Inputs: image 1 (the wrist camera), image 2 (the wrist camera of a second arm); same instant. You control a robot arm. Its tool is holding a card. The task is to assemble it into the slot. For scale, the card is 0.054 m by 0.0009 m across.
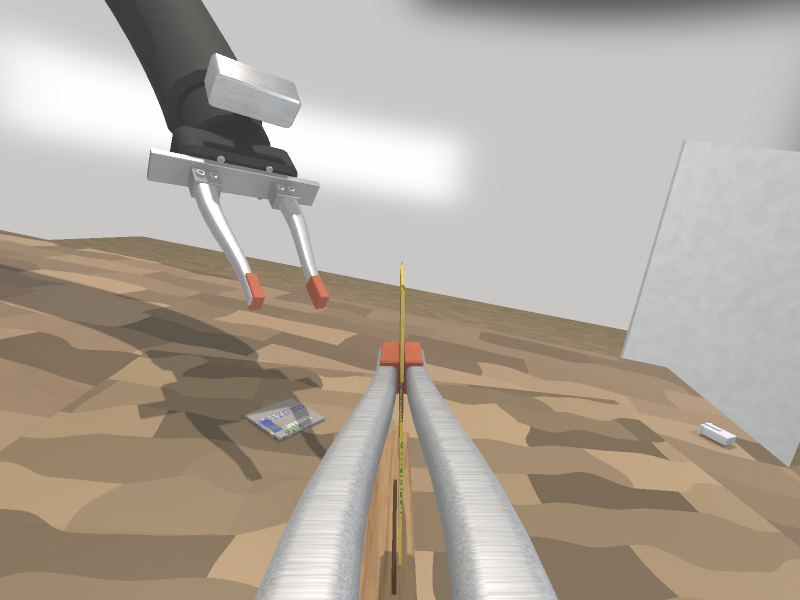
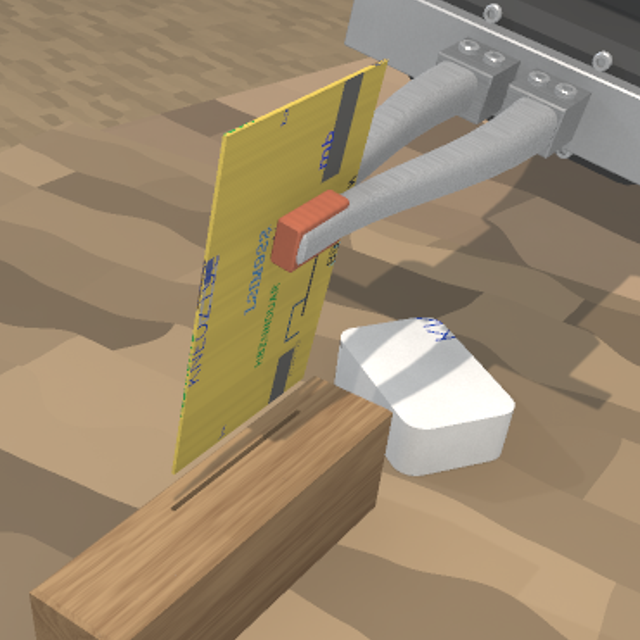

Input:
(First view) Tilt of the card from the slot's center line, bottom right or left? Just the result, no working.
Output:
right
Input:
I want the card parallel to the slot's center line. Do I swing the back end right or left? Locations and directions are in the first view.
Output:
right
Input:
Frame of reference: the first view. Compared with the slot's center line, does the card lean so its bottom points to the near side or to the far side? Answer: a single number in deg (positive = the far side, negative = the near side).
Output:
+1
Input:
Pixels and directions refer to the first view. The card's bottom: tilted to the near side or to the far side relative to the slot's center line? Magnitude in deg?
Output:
1° to the far side
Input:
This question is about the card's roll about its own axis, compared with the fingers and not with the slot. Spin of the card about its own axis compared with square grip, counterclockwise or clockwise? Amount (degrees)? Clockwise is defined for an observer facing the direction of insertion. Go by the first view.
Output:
0°
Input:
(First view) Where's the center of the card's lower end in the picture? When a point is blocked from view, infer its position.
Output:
(399, 502)
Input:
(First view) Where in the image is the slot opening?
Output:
(394, 526)
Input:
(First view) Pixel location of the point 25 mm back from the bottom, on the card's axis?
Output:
(400, 441)
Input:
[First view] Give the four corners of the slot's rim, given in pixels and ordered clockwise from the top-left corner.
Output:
(393, 480), (396, 480), (396, 592), (391, 592)
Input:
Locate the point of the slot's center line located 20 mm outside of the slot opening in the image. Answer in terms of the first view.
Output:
(402, 480)
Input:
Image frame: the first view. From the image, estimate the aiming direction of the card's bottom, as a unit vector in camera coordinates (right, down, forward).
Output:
[-0.01, 0.97, 0.23]
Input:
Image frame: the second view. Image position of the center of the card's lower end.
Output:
(241, 423)
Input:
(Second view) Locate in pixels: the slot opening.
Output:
(239, 457)
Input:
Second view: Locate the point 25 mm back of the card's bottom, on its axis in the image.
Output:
(257, 346)
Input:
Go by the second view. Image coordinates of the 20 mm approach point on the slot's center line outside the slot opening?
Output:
(242, 395)
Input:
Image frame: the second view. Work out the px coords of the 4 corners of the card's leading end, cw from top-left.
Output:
(175, 470), (297, 379), (300, 381), (177, 472)
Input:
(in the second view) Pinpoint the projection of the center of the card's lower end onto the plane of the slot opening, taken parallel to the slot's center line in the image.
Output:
(239, 456)
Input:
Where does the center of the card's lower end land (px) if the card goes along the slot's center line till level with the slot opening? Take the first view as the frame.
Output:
(395, 527)
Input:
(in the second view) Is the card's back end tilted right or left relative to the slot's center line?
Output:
right
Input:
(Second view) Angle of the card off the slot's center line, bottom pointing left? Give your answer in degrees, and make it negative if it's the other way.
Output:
+7
